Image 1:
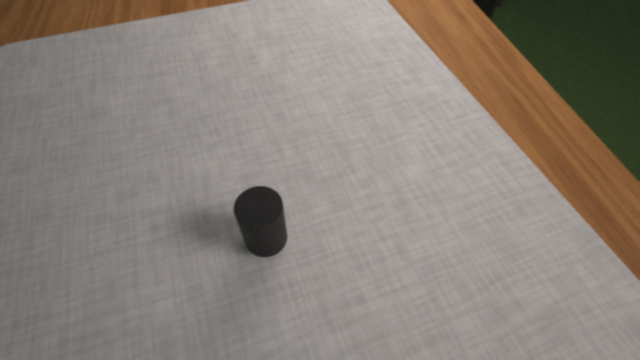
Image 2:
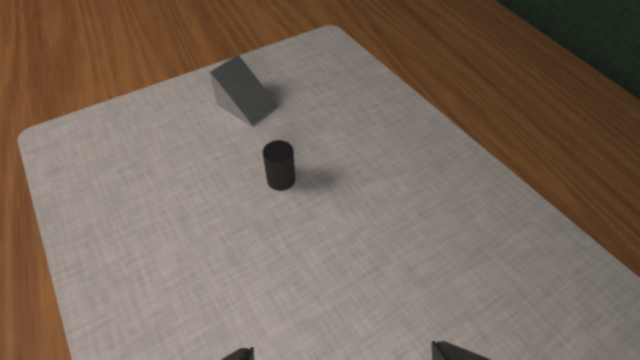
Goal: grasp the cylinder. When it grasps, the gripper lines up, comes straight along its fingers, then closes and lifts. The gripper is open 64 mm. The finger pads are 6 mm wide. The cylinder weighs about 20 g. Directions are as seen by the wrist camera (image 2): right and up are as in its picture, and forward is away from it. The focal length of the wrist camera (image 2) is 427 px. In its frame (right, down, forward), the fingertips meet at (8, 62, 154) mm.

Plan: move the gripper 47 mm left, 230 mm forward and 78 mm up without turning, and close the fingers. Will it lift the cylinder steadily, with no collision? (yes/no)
yes
